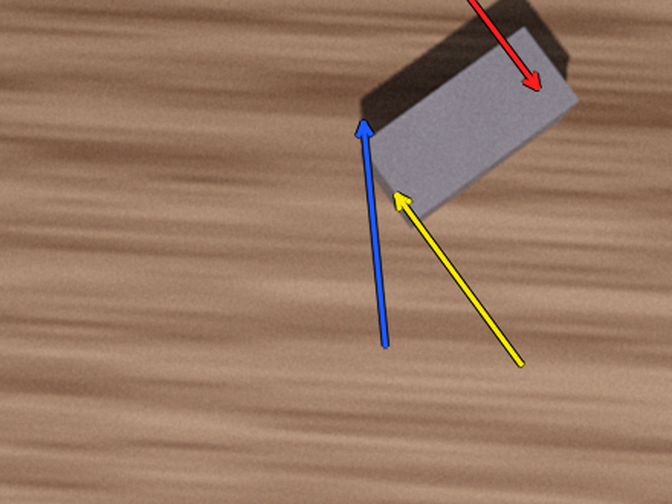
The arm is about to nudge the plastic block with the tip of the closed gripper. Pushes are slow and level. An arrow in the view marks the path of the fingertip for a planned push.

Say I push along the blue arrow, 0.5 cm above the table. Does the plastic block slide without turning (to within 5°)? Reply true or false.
false
